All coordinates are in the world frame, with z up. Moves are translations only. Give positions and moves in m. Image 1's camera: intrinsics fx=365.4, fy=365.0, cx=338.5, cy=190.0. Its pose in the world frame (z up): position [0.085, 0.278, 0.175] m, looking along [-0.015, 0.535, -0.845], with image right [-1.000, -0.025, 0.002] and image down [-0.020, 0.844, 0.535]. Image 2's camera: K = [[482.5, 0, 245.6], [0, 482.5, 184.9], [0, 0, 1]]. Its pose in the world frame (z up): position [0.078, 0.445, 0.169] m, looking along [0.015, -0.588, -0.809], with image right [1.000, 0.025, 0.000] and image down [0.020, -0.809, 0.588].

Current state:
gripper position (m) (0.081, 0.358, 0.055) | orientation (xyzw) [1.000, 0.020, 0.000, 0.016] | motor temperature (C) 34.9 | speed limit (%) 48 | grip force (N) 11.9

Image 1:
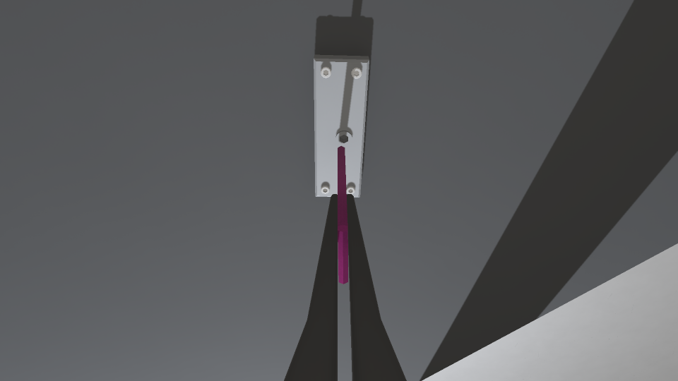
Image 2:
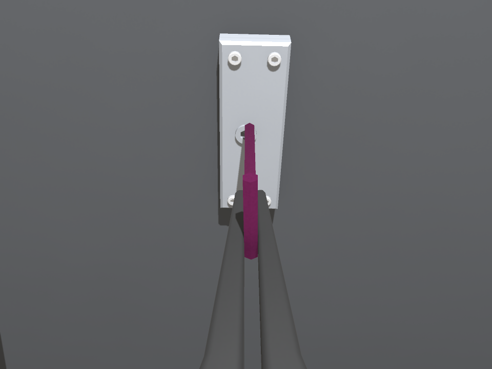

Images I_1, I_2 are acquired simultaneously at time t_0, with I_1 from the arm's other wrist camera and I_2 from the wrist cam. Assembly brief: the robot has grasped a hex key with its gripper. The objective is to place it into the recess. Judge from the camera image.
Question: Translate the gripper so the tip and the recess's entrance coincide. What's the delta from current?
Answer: (-0.001, -0.005, -0.002)
